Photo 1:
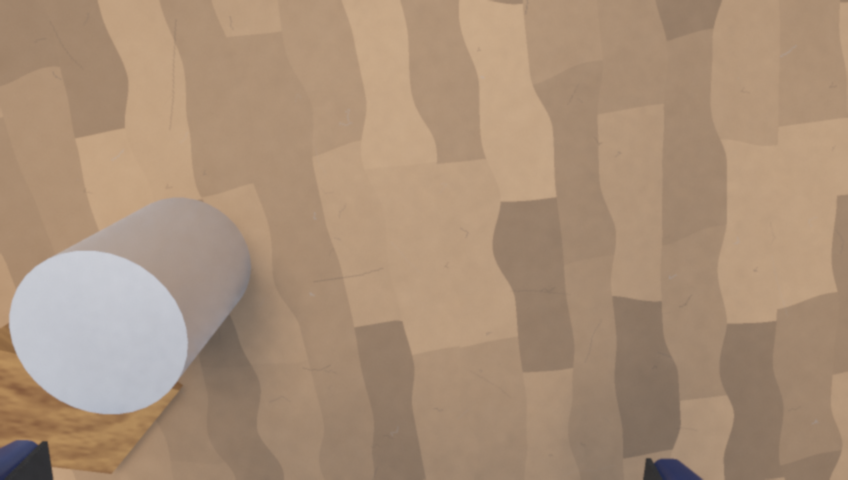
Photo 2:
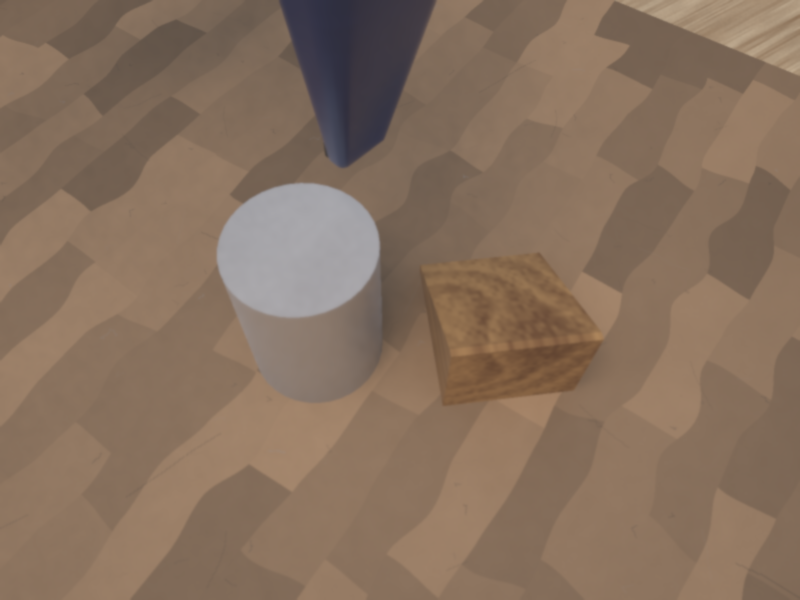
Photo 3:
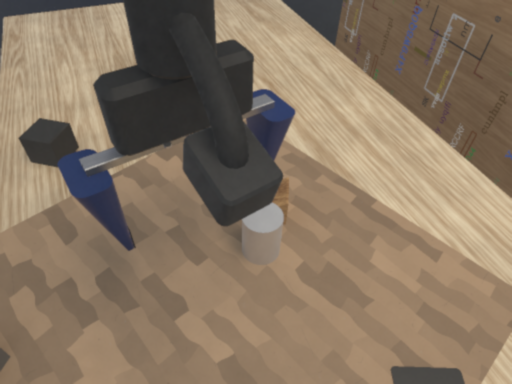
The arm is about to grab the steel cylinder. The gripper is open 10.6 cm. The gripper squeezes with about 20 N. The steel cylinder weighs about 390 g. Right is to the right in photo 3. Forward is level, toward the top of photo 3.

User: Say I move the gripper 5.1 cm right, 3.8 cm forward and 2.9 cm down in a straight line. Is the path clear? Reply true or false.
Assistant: true
